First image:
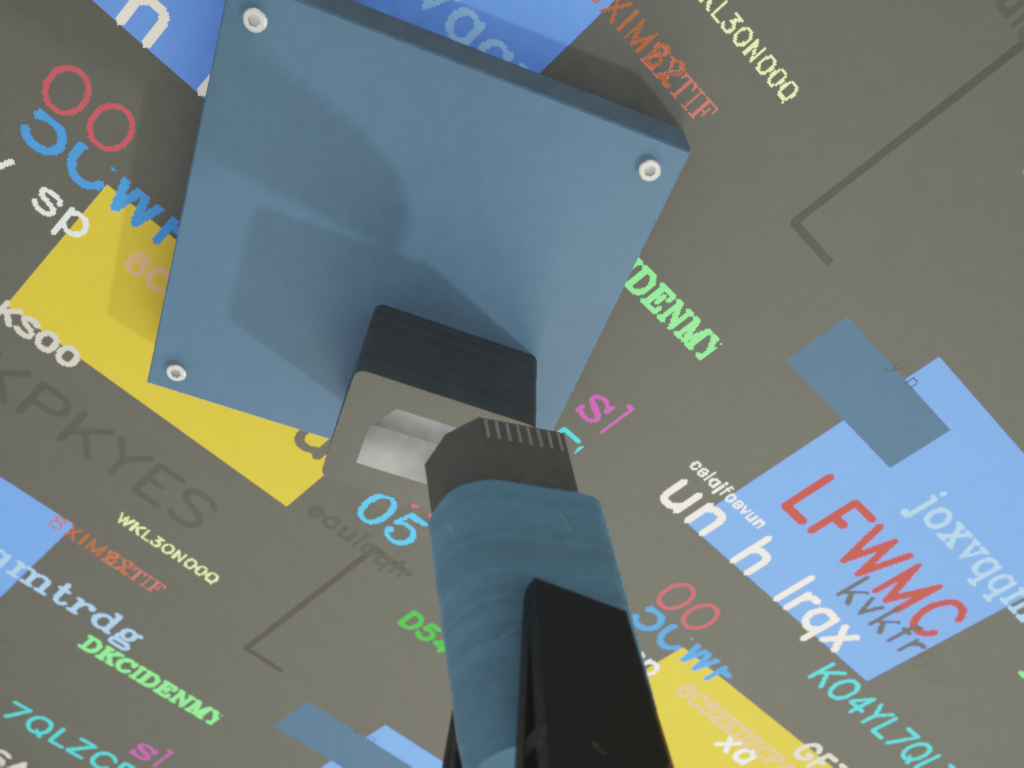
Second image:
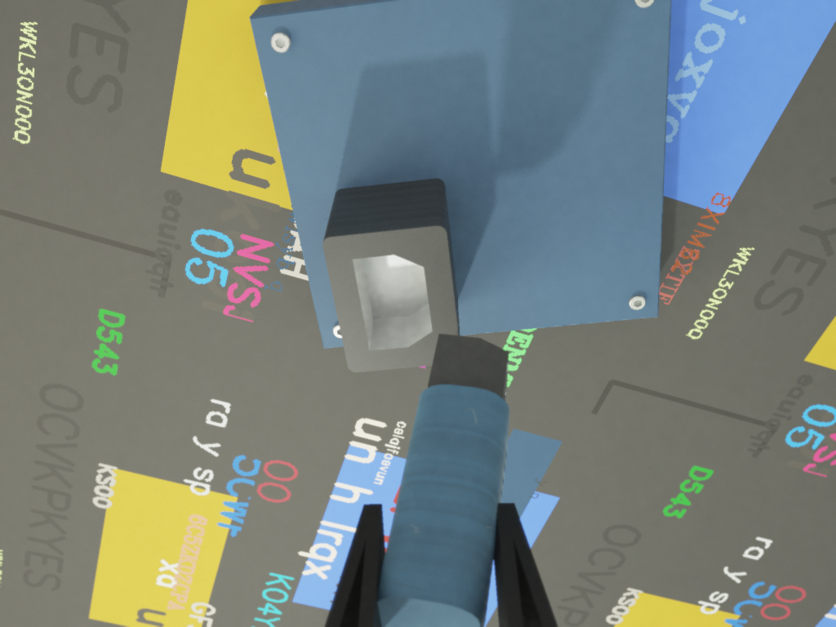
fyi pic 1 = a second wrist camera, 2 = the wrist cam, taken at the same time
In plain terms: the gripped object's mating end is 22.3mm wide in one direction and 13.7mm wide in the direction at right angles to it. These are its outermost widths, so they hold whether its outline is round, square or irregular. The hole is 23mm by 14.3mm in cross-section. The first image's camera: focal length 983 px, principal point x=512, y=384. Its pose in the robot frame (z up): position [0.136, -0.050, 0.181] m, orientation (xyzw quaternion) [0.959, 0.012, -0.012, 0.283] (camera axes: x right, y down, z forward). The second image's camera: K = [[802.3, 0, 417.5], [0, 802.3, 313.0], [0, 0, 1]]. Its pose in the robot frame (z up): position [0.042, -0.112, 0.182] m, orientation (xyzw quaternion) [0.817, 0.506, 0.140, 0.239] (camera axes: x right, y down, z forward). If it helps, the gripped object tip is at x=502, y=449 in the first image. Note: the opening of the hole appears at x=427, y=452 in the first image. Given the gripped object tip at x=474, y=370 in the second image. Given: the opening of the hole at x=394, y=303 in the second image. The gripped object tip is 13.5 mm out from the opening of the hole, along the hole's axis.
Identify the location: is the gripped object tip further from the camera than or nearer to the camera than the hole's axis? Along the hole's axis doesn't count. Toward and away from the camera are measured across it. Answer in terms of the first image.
Nearer
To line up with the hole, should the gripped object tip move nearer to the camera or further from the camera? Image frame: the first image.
Further
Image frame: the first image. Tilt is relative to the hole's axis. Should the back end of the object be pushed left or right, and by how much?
Left, 13°
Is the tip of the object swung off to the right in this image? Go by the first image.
No.
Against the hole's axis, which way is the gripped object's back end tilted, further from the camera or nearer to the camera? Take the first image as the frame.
Further
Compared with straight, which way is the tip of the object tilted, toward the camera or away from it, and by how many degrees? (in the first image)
Toward the camera, 16°
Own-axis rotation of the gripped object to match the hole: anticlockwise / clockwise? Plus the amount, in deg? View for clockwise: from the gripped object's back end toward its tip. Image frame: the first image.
Anticlockwise, 6°
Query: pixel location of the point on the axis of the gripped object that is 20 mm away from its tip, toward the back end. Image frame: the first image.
x=523, y=553
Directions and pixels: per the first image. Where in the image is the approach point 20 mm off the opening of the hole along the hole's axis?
x=414, y=524
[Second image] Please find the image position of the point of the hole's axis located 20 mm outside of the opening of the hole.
x=390, y=357
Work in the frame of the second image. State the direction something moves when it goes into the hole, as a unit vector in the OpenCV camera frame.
[0.01, -0.53, 0.85]
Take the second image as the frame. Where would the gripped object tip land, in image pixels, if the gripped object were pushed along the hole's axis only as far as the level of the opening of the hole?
x=471, y=333
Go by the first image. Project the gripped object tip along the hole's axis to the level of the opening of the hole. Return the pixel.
x=505, y=403
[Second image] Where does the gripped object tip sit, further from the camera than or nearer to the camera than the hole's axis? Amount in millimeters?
Further, 7.9 mm
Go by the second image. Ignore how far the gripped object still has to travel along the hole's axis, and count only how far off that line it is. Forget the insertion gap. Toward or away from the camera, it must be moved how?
Toward the camera
